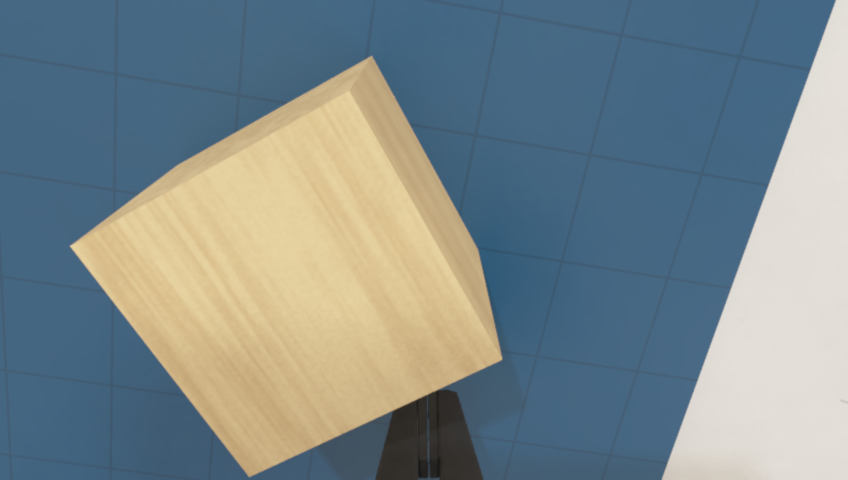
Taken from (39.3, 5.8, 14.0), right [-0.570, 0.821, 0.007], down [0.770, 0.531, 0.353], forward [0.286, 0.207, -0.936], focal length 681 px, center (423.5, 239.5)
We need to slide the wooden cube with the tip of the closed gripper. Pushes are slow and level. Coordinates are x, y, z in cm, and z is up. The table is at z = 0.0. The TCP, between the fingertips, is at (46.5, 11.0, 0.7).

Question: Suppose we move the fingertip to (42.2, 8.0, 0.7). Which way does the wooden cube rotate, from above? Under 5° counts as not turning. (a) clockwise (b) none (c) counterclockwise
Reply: c
